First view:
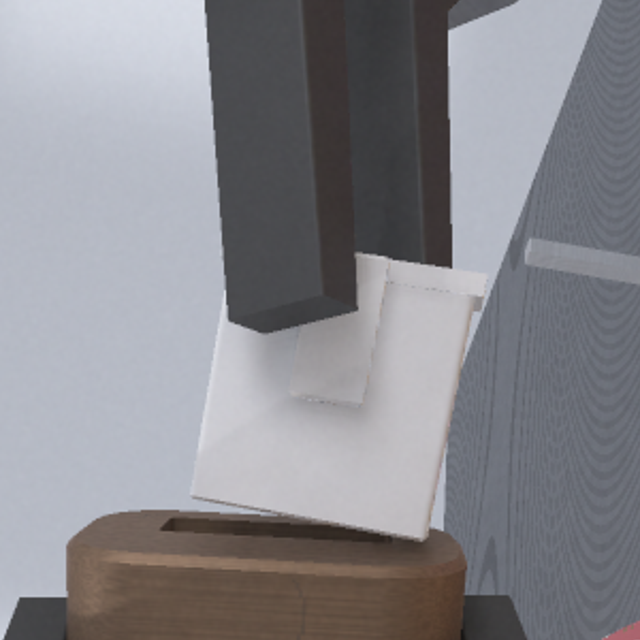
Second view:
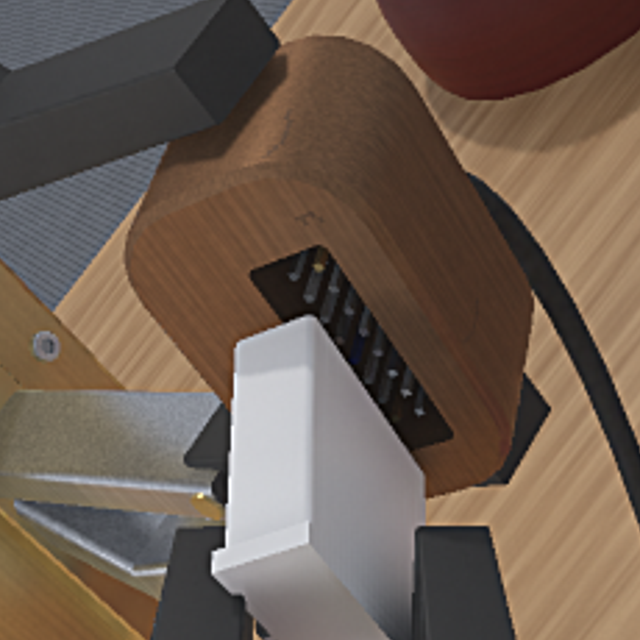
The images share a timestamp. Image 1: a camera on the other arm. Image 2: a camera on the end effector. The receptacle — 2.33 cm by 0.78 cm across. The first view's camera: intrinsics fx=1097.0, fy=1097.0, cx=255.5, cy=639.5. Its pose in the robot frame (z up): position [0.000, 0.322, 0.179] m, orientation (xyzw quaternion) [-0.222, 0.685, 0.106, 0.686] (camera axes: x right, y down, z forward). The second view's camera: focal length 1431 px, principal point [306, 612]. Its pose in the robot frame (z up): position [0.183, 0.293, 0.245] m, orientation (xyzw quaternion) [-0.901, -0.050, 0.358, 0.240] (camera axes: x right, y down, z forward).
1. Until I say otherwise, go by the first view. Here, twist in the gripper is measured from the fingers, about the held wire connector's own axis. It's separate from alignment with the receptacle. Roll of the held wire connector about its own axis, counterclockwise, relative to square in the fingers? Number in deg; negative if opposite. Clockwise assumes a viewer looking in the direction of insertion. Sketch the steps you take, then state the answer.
Across its leading end, its midline runs from [196, 498] to [425, 541]
Square in the fingers, that would run from [219, 500] to [411, 540]
So it's rolled about 27° counterclockwise
Final answer: 27
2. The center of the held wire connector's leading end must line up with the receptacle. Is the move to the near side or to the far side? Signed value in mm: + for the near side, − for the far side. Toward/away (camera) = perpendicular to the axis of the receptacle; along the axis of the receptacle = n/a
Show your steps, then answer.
The first view: leading end at [309, 519], receptacle at [277, 529]
The second view: leading end at [334, 412], receptacle at [355, 358]
Let g be the gap along the axis, d the offset away from the first view's camera, and s the offset to the right in the first view
s ≈ 3.1 mm
In the first view it looks 1.1 mm out along the axis: 0.98 g + 0.19 d = 1.1
In the second view it looks -0.5 mm across the axis (right is positive): 0.7 d + 0.72 s = -0.5
Solving: g = 1.9 mm, d = -3.9 mm
Final answer: -3.9
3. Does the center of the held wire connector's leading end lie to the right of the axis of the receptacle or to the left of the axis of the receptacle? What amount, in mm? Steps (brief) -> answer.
Leading end at [309, 519], receptacle at [277, 529]
Gap along the axis ≈ 1.9 mm
Pushed straight in, it lands at [308, 538]
Its miss has a component of 31.4 px right
Scale that way ≈ 9.98 px/mm
Offset = 31.4 / 9.98 = 3.1 mm
Final answer: right, 3.1 mm
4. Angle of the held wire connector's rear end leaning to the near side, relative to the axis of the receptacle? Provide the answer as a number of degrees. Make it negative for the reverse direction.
-8
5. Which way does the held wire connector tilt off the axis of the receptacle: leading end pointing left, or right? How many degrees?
left, 8°
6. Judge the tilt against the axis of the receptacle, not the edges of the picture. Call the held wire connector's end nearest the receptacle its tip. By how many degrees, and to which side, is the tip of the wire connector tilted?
8° to the left
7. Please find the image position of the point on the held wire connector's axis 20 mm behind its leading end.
[348, 311]
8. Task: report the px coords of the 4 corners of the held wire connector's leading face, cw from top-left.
[187, 498], [204, 498], [426, 540], [424, 542]
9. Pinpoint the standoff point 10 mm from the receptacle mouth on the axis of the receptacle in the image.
[281, 430]
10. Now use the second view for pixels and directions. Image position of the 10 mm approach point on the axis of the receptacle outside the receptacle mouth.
[332, 441]
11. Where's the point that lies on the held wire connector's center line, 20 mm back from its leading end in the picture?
[335, 596]
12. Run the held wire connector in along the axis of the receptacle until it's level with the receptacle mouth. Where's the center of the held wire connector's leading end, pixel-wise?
[339, 397]
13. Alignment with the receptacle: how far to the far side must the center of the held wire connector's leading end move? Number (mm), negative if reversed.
-5.0
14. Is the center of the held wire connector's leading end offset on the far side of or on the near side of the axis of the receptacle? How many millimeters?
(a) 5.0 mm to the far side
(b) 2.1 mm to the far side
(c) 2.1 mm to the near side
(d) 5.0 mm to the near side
a
